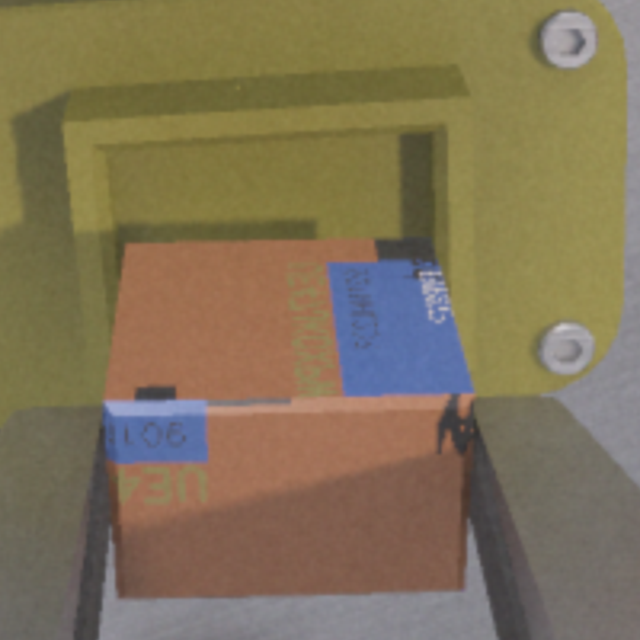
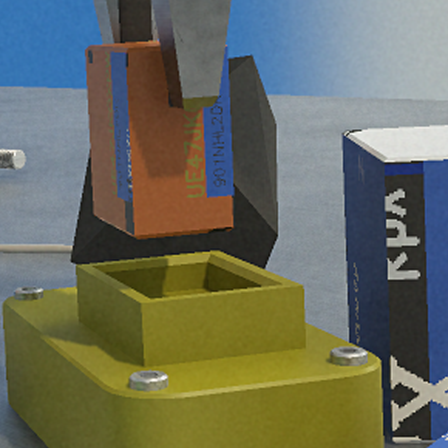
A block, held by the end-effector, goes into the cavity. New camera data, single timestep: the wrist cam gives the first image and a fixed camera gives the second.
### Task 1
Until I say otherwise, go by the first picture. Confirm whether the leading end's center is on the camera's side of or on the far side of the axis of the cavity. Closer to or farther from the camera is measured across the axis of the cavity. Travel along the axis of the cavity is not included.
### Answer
Far side

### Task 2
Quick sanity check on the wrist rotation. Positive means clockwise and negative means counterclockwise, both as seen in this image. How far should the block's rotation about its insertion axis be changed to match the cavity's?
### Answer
-3°
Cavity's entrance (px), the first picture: [275, 250]
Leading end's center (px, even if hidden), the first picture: [279, 325]
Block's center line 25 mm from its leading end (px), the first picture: [289, 487]
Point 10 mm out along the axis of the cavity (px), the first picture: [278, 300]
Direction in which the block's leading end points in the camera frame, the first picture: [-0.01, -0.39, 0.92]
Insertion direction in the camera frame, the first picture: [-0.01, -0.39, 0.92]
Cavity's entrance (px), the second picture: [182, 274]
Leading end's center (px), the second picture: [161, 224]
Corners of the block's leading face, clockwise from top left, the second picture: [99, 218], [182, 211], [229, 230], [138, 239]
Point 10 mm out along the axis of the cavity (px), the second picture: [179, 209]
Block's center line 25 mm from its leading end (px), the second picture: [153, 59]
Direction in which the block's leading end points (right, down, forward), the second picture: [0.06, 0.99, 0.11]
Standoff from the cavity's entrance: 8.1 mm
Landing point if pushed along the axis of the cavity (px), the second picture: [164, 276]
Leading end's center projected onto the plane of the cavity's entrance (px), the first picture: [277, 284]
